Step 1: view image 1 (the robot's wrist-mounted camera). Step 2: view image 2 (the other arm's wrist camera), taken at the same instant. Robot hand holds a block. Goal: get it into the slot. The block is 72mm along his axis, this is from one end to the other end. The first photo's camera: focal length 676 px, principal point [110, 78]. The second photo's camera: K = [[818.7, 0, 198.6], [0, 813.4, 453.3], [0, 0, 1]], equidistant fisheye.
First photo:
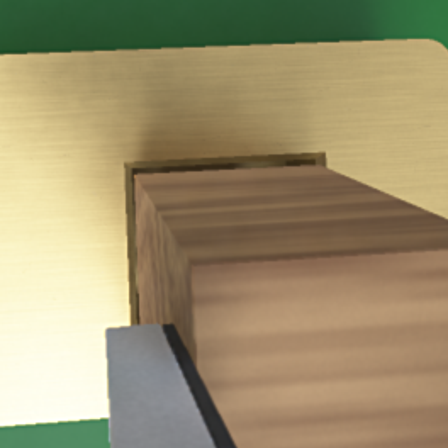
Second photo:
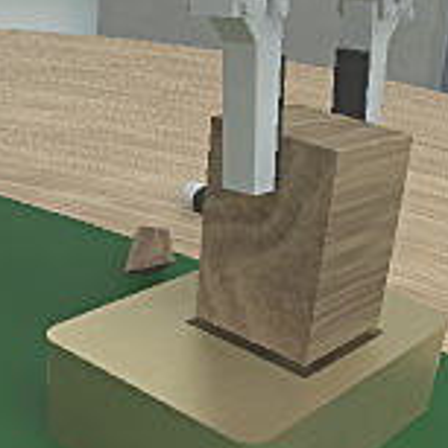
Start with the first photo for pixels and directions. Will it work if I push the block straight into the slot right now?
Yes. It's lined up and straight, so slide it straight in.
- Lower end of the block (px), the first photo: [230, 262]
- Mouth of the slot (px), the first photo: [229, 258]
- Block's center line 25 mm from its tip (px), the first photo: [260, 298]
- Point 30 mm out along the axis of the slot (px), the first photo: [265, 301]
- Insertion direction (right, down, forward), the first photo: [-0.08, -0.04, 1.00]
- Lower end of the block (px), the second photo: [288, 320]
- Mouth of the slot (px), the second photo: [287, 326]
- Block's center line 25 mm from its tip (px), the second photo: [297, 255]
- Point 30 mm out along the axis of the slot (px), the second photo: [298, 249]
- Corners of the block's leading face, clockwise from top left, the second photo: [194, 316], [274, 281], [377, 325], [304, 366]
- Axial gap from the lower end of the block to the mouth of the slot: 2.7 mm
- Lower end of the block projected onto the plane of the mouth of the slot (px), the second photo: [287, 326]
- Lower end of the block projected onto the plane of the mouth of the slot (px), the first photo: [227, 259]
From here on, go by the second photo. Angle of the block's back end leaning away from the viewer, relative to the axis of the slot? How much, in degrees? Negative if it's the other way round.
0.0
